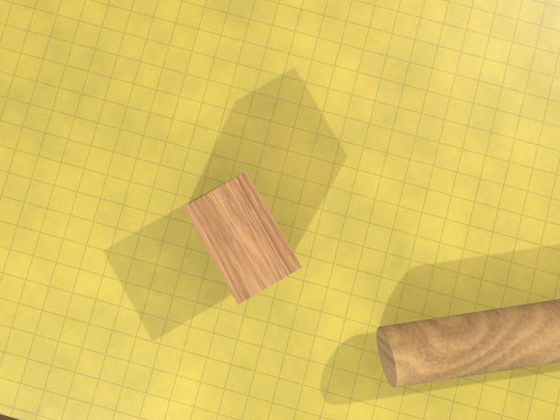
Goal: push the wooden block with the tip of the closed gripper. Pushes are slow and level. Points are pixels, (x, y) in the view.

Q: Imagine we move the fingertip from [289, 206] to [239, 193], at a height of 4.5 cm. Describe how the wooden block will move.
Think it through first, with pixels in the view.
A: In the view, it goes mostly left.
The center of mass is at [240, 234].
The push's line passes above the center of mass.
Pushing left, above the center of mass, turns it counterclockwise.
Answer: It slides, and turns counterclockwise by about 25° (seen from above).
